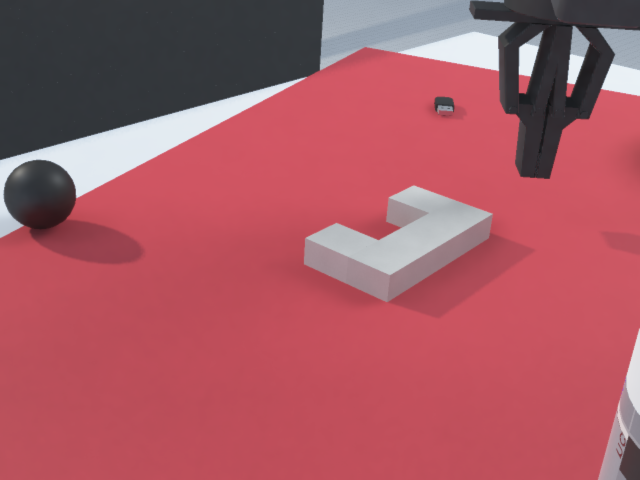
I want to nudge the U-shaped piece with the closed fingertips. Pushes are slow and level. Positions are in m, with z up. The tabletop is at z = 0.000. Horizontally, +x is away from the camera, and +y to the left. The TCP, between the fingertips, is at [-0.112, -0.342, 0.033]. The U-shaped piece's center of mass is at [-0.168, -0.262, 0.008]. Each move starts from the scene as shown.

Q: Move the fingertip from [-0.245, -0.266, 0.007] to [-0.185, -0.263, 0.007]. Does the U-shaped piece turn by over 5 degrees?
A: Yes.

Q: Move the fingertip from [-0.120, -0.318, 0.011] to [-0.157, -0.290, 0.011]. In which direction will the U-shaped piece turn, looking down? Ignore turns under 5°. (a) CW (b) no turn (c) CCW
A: a

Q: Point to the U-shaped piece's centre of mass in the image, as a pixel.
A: [408, 240]
